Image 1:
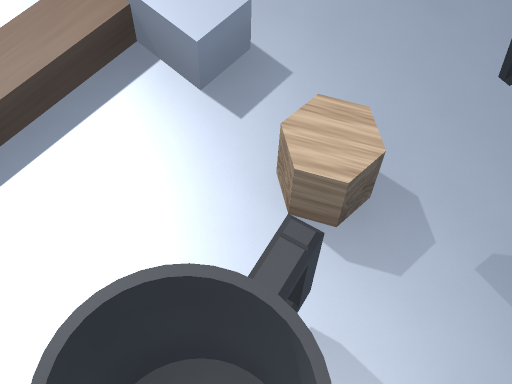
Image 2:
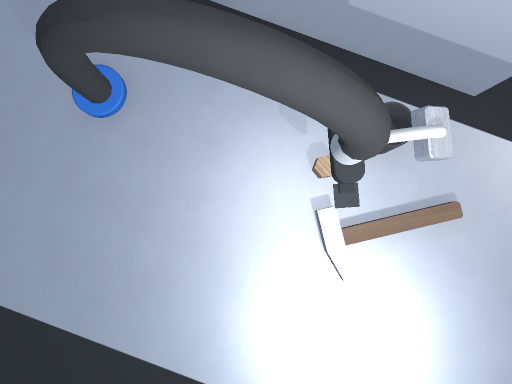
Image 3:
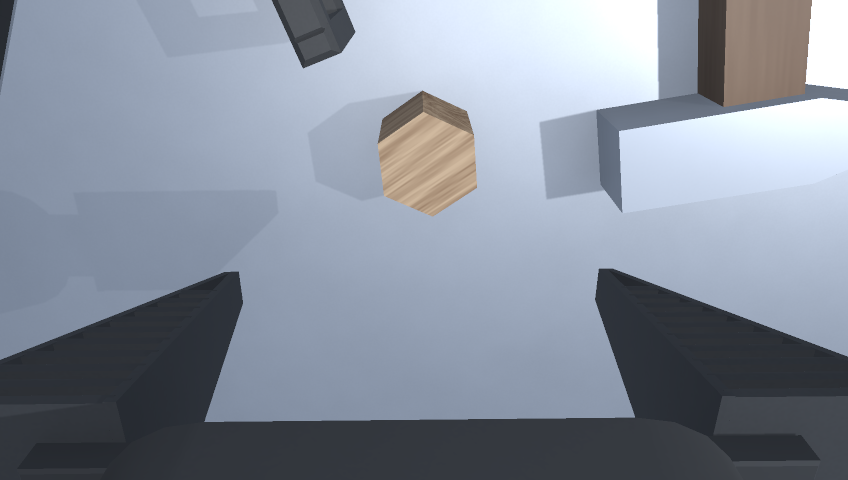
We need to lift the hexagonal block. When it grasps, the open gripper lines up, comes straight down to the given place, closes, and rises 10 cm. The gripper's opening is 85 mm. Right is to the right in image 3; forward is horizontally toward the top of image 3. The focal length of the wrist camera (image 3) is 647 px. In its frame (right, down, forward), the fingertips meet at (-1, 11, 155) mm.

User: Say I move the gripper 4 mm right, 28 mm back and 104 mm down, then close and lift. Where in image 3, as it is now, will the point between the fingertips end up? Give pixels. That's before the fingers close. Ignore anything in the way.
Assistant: (427, 221)

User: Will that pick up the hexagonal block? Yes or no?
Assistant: No

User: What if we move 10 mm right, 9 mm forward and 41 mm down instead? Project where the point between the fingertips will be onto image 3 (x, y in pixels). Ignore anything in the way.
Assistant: (453, 191)

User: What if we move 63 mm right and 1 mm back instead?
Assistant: (681, 286)
